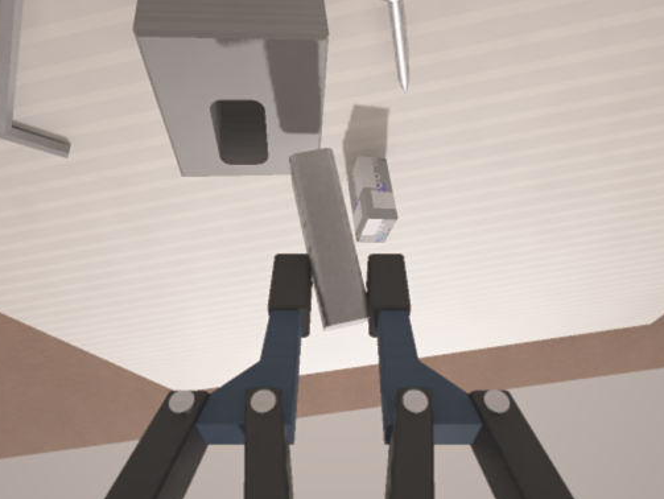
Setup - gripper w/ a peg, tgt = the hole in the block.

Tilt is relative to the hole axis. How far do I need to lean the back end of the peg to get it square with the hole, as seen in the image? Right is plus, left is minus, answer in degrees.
-8°

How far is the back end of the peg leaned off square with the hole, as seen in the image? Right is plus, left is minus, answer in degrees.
8°

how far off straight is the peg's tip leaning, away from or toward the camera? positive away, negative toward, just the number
-17°

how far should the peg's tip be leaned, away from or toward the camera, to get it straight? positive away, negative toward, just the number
+17°

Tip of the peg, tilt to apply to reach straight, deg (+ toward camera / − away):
-17°

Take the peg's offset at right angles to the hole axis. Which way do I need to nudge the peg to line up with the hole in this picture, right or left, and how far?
Left, 18.2 mm

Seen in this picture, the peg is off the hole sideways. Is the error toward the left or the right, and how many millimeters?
Toward the right, 18.2 mm

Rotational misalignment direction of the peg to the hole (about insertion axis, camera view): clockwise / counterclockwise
counterclockwise

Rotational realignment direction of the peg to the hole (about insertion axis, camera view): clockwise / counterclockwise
clockwise
